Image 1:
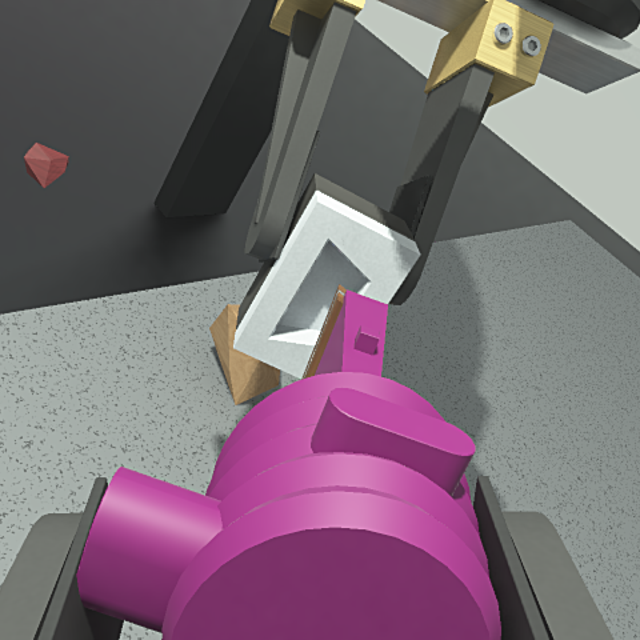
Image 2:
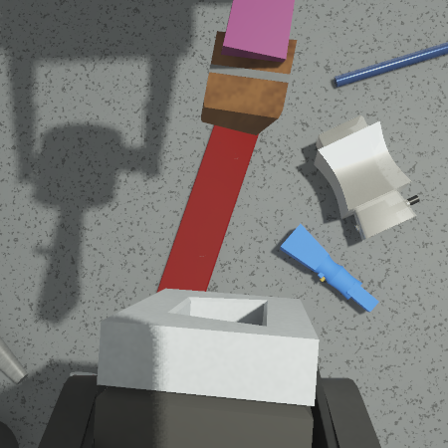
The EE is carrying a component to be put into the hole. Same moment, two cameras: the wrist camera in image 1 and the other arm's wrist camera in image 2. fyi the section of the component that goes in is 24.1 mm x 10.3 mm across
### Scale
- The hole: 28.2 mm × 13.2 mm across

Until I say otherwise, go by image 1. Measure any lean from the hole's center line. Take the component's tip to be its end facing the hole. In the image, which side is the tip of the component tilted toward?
Right
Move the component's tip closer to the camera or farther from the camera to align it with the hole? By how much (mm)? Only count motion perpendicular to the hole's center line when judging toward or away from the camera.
farther, 4.7 mm
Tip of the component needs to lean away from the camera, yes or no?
No
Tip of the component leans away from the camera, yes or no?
Yes
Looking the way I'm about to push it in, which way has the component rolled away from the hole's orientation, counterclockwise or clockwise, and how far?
Counterclockwise, 9°.
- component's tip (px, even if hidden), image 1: [342, 344]
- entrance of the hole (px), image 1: [323, 303]
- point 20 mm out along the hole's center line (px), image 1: [327, 344]
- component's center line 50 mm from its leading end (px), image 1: [334, 489]
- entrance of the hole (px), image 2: [222, 307]
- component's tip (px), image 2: [234, 121]
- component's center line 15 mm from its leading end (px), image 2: [254, 21]
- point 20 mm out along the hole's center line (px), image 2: [231, 184]
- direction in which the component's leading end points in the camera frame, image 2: [-0.19, 0.98, 0.08]
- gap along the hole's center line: 29.0 mm
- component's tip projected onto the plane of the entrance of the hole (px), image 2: [221, 312]
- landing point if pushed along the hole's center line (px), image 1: [334, 283]
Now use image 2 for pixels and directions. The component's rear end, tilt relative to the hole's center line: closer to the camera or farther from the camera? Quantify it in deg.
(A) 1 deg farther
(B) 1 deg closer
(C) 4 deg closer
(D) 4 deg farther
C
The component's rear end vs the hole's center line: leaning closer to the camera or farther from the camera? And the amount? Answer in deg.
closer, 4 deg
